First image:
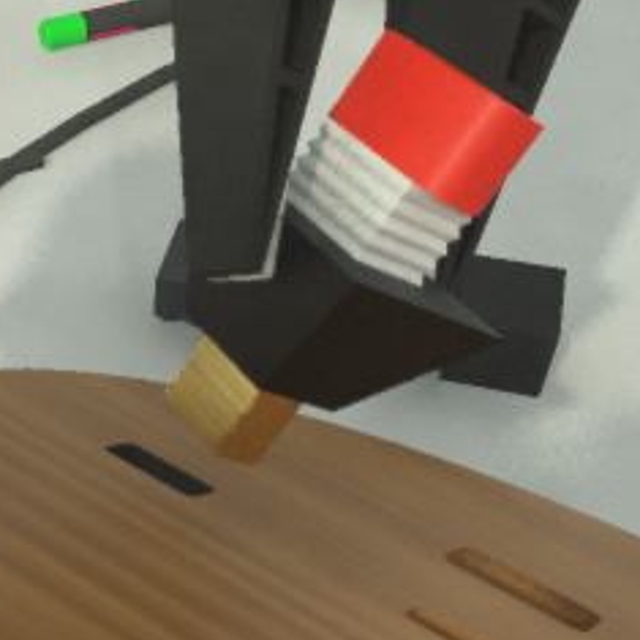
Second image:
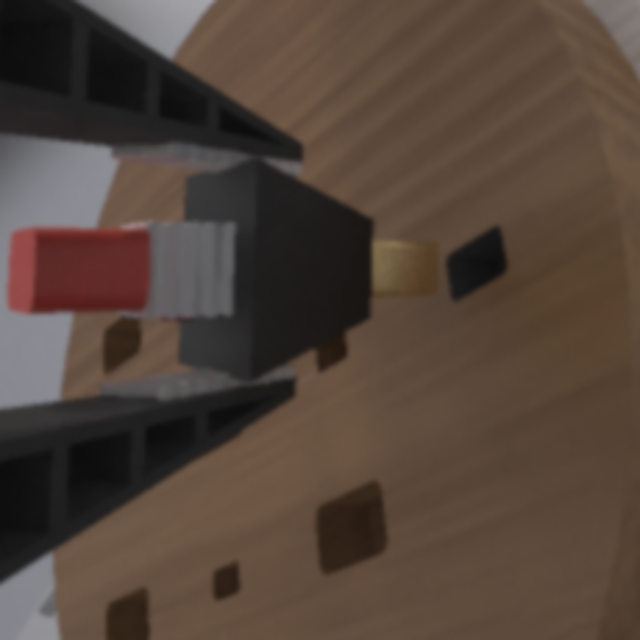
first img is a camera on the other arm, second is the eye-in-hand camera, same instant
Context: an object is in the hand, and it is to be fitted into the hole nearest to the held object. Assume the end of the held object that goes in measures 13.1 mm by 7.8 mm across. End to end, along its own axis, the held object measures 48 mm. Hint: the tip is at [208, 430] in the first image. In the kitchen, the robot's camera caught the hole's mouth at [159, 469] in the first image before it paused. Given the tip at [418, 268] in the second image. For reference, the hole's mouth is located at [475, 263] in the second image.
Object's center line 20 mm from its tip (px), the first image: [307, 292]
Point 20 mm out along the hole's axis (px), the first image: [222, 319]
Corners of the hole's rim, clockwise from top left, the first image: [100, 447], [131, 442], [219, 491], [190, 498]
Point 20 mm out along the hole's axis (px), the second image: [357, 248]
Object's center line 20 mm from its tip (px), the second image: [276, 269]
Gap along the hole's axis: 7.3 mm
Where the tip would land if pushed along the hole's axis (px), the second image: [459, 273]
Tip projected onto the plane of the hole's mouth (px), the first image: [185, 484]

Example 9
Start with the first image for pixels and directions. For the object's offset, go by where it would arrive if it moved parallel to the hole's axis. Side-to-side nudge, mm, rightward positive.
-3.6 mm

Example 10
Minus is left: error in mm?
3.6 mm

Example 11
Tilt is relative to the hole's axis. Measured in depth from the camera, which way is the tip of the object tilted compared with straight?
Away from the camera

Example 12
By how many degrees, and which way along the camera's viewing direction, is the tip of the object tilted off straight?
3° away from the camera

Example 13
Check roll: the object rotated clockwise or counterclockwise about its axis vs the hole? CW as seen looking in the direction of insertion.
Clockwise

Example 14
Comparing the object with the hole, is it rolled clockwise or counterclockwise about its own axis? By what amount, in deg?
23° clockwise

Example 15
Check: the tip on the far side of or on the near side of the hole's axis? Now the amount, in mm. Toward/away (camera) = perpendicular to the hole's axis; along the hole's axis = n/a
1.6 mm to the near side

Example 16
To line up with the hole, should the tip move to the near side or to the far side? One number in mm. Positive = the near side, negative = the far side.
-1.6

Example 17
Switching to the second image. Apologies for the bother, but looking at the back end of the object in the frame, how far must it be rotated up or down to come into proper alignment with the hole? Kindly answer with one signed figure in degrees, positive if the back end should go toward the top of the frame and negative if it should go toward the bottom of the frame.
+7°

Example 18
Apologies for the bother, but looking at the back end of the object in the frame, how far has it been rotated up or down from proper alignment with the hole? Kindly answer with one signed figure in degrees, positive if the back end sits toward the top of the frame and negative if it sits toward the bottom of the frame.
-7°

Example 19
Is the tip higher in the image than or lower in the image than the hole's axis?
Lower

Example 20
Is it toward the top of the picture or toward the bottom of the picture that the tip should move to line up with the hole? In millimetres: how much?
1.6 mm up

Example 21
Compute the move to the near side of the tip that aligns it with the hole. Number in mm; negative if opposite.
3.5
